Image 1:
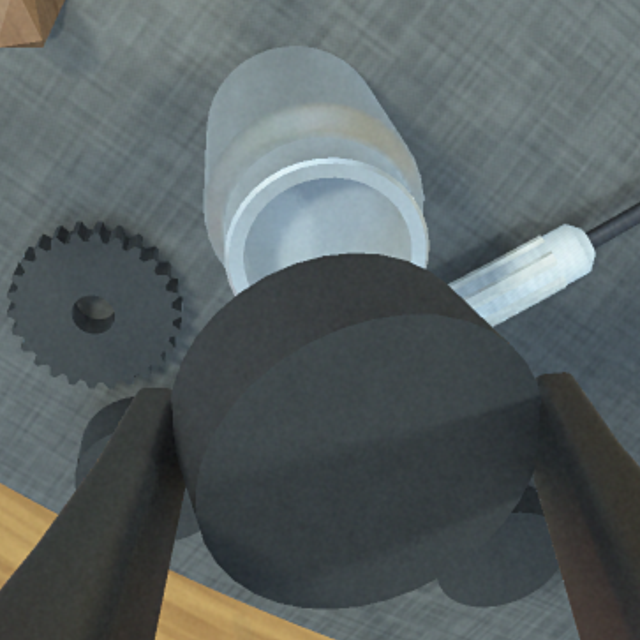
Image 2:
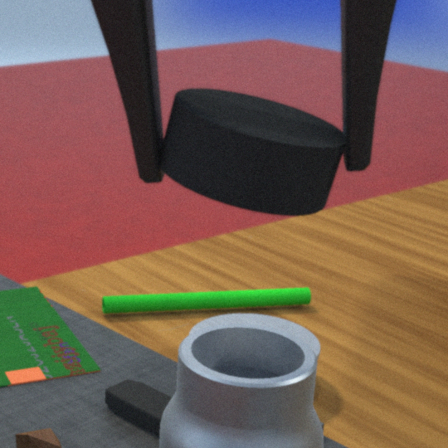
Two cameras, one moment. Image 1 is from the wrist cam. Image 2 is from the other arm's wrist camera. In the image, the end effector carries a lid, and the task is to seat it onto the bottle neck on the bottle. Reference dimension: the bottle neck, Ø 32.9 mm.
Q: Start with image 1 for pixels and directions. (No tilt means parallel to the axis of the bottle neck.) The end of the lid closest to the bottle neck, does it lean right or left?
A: It leans left.

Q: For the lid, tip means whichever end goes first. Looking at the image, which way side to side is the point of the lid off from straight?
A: Left

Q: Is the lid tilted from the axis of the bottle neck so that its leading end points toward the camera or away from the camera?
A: toward

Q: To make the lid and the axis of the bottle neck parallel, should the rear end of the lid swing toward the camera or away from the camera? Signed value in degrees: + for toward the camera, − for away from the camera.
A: 2

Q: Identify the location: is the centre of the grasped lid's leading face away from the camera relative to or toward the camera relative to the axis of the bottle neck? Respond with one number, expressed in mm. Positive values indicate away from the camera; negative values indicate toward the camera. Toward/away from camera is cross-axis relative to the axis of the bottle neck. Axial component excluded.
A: -2

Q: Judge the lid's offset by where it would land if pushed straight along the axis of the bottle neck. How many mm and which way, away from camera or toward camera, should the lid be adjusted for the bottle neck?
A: 2 mm away from the camera.

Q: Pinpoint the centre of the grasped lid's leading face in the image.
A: (332,401)

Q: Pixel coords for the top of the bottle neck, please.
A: (328,257)

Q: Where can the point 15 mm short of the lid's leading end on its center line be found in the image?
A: (379,475)

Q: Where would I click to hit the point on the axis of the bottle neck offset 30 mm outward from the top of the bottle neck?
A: (355,353)

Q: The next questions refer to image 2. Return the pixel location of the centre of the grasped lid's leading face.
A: (241,181)

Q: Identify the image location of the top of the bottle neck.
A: (247,351)

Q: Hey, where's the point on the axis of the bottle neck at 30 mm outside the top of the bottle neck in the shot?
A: (257,233)

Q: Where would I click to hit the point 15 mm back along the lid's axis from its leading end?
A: (260,117)

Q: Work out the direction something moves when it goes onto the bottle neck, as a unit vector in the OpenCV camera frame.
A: [-0.01, 0.93, 0.37]

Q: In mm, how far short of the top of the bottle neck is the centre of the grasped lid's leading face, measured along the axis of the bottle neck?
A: 42 mm

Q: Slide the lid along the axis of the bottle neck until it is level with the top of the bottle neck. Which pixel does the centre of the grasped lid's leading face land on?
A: (229,348)

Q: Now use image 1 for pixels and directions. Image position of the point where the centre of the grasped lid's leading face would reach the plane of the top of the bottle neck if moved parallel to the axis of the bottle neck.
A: (300,255)

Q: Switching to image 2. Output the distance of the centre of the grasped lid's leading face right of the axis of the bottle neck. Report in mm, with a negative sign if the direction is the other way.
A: -4

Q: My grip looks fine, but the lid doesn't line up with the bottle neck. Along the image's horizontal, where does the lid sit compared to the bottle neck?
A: To the left of it.
